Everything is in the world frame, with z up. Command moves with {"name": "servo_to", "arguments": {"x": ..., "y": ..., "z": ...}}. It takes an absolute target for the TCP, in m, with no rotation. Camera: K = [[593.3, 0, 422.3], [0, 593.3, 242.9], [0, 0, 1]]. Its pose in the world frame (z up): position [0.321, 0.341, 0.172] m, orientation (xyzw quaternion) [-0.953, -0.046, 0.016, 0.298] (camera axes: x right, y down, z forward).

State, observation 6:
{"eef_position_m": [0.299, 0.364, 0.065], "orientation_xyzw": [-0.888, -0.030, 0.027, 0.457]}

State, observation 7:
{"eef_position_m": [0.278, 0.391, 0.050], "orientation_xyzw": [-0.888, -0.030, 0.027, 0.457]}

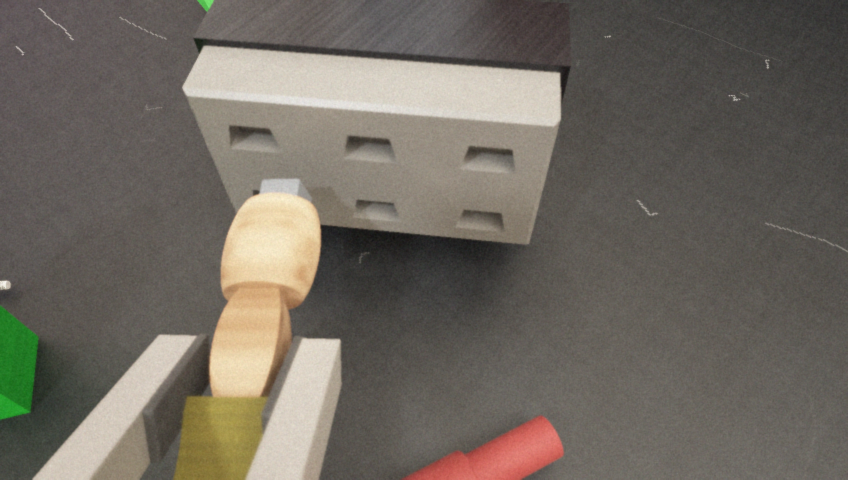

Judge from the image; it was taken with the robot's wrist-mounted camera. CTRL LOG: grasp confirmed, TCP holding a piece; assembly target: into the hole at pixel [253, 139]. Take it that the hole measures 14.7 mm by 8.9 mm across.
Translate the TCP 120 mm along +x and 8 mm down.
{"name": "servo_to", "arguments": {"x": 0.398, "y": 0.391, "z": 0.042}}
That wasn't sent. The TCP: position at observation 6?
[0.299, 0.364, 0.065]
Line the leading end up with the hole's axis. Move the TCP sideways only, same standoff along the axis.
{"name": "servo_to", "arguments": {"x": 0.268, "y": 0.391, "z": 0.057}}
